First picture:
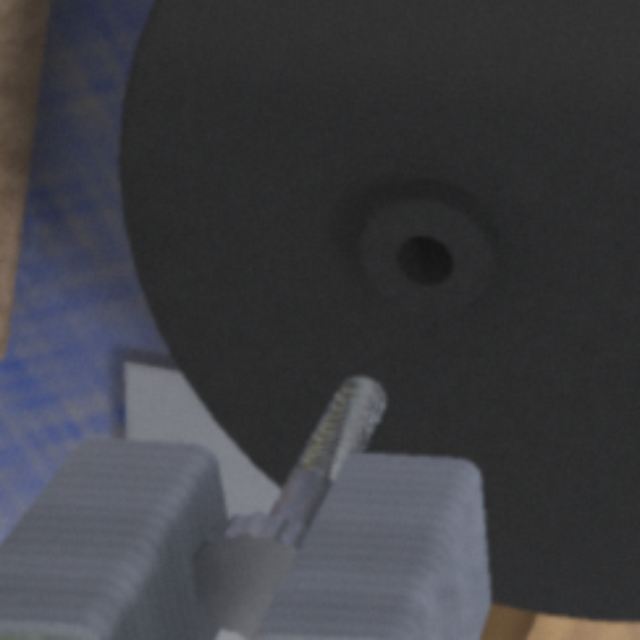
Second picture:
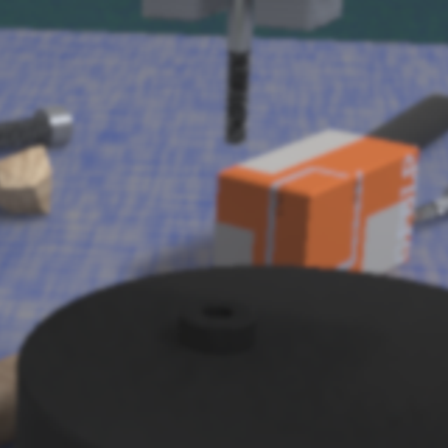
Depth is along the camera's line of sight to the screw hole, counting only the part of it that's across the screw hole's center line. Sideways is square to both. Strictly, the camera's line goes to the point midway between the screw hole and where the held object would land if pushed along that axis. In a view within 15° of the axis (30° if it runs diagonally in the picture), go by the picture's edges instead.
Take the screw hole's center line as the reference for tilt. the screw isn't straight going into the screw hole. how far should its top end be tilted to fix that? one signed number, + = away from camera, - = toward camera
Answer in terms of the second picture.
-3.0°

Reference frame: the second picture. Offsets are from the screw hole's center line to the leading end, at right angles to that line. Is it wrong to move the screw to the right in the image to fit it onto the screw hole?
Yes

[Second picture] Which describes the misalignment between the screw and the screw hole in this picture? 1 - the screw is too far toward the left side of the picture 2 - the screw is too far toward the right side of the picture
2

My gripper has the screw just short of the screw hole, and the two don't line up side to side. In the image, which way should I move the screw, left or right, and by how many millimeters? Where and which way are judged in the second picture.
Left, 1.4 mm

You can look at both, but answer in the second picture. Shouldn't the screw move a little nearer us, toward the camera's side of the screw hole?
Yes

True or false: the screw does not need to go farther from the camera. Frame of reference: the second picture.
True

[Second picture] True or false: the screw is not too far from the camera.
False
